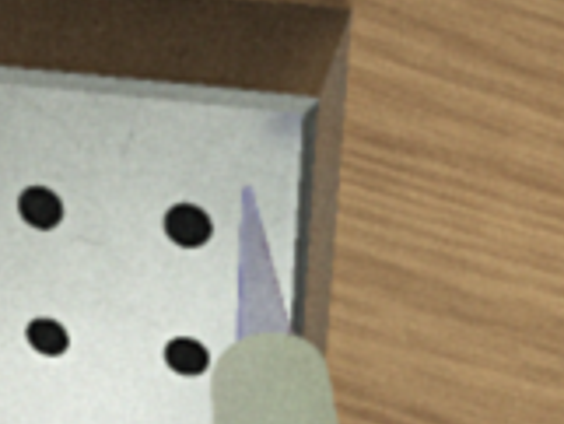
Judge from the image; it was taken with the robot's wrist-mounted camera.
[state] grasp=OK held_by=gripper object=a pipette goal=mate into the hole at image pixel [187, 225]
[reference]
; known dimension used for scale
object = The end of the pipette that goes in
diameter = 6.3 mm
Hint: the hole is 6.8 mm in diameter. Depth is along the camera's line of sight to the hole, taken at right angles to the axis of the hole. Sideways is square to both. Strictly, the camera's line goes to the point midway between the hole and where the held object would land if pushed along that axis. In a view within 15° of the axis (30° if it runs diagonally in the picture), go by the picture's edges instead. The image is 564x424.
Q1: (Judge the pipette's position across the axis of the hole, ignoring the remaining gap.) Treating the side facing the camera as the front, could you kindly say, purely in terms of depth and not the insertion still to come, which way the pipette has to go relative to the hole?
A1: Toward the back
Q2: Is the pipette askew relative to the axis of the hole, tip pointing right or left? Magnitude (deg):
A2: Left, 14°
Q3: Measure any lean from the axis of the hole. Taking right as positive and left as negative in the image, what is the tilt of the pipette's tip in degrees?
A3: -14°
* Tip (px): (247, 190)
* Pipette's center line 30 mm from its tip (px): (264, 335)
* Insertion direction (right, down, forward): [0.11, -0.41, 0.91]
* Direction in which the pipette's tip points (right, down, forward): [-0.12, -0.46, 0.88]
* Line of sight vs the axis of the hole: 30°
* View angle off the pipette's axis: 28°
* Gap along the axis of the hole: 8.9 mm
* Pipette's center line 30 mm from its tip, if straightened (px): (190, 319)
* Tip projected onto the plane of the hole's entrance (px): (260, 160)
